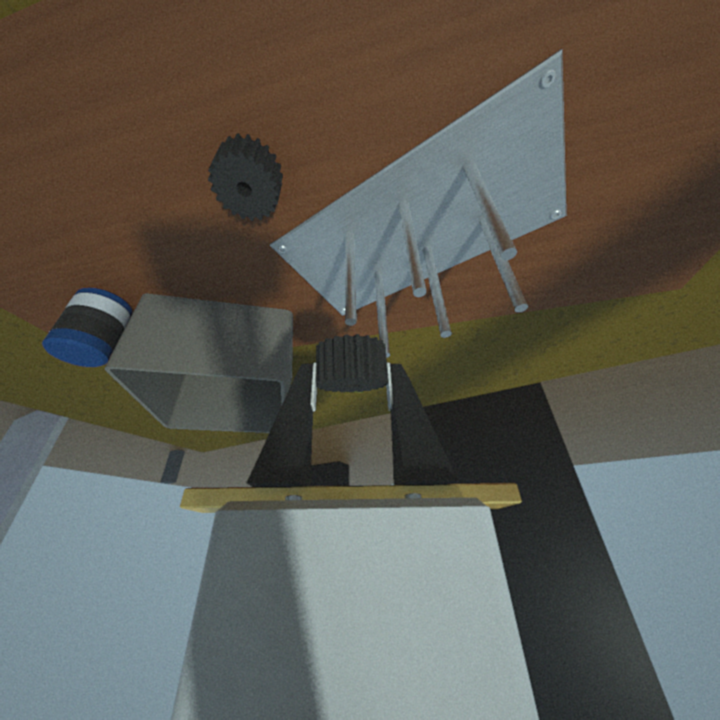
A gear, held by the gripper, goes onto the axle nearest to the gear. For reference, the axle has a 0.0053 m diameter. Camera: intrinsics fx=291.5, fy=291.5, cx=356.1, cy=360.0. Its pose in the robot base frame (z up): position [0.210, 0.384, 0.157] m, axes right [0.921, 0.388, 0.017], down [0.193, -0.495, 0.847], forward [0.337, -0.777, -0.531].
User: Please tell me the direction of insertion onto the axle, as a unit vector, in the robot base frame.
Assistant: [0.00, 0.00, -1.00]
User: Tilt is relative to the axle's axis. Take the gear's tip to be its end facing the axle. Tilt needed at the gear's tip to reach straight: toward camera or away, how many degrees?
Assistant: Away, 15°
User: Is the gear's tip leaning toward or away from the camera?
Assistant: It's leaning toward the camera.
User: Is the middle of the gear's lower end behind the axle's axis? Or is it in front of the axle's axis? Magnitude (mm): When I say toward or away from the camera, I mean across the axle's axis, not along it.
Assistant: behind, 1 mm
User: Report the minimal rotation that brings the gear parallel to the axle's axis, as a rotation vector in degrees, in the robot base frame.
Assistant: [-13, -7, 0]
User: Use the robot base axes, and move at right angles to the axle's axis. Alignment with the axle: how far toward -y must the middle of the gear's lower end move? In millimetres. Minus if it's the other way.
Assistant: -1
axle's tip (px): (350, 321)
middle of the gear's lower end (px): (350, 347)
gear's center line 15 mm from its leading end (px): (352, 379)
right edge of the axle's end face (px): (356, 321)
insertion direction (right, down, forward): [-0.02, -0.85, 0.53]
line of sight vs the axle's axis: 50 degrees
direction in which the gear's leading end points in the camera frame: [-0.04, -0.96, 0.29]
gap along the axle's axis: 14 mm
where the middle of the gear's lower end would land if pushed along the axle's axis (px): (350, 323)
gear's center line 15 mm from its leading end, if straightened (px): (351, 376)
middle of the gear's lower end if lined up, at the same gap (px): (350, 345)
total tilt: 15 degrees
